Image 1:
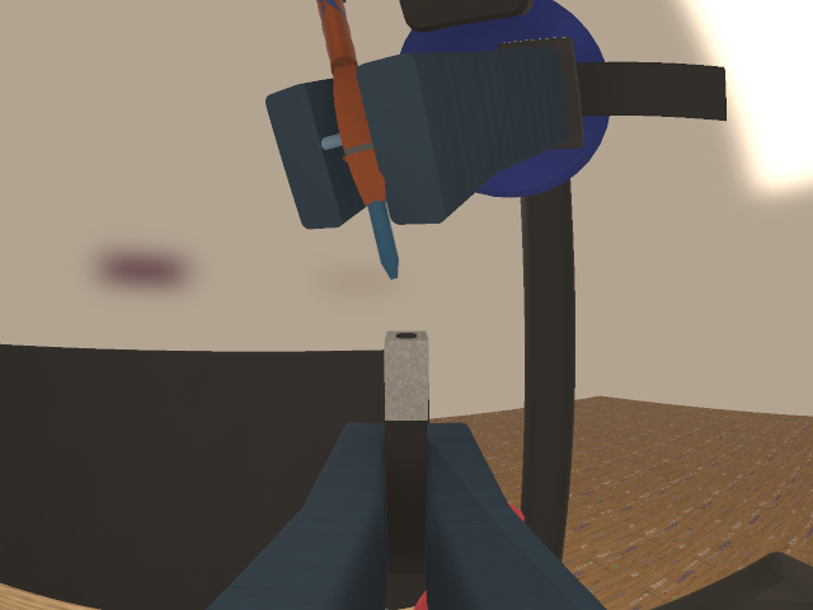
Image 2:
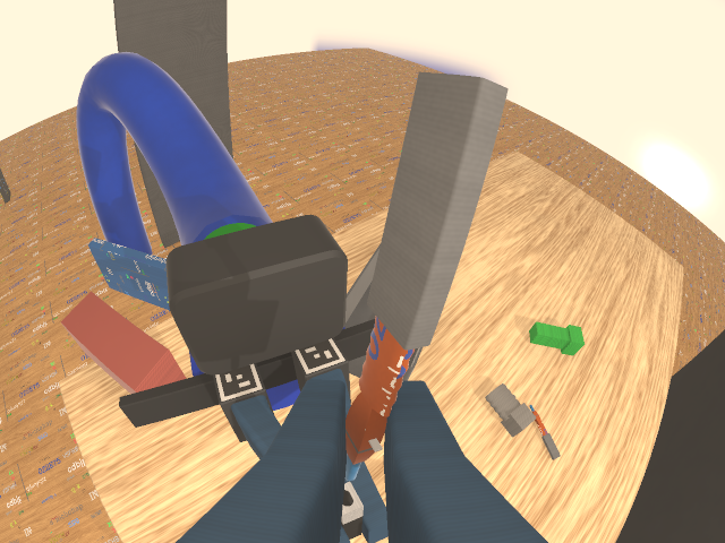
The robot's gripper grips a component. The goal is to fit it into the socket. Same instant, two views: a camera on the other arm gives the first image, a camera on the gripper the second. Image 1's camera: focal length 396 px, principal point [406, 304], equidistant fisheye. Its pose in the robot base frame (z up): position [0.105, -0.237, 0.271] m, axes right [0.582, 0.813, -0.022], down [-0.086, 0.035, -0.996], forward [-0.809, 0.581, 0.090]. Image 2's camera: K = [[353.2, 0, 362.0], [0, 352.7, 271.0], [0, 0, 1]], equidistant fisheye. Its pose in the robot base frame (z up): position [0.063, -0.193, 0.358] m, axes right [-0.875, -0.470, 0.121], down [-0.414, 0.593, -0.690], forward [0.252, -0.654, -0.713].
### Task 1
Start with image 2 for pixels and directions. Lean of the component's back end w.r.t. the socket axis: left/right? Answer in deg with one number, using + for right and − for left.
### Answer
+10.6

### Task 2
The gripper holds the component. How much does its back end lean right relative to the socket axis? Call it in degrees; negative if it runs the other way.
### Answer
+10.6

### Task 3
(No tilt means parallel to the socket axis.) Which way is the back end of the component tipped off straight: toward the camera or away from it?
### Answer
The back end is tipped away from the camera.

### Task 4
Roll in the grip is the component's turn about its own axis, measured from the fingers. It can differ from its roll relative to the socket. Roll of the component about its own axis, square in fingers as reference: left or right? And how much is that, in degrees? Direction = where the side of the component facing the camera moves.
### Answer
Right, 27.3°

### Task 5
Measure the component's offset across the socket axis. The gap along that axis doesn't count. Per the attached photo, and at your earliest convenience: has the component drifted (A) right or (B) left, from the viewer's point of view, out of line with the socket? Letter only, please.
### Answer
A

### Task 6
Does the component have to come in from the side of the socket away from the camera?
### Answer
Yes

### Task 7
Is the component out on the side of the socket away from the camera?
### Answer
Yes

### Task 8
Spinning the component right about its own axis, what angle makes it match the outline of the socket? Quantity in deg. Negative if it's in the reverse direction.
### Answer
+1.2
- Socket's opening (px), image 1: [406, 335]
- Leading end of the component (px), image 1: [394, 278]
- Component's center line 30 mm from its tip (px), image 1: [343, 60]
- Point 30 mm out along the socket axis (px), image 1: [406, 115]
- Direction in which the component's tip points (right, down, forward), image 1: [0.22, 0.96, 0.17]
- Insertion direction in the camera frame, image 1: [0.00, 0.99, 0.10]
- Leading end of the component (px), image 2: [347, 478]
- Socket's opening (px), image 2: [346, 498]
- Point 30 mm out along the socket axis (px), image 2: [341, 447]
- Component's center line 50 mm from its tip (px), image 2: [409, 281]
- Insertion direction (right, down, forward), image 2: [-0.02, 0.80, 0.60]
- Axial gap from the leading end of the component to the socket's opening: 0.008 m
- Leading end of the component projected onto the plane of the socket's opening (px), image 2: [348, 488]
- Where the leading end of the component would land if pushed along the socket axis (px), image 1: [394, 338]
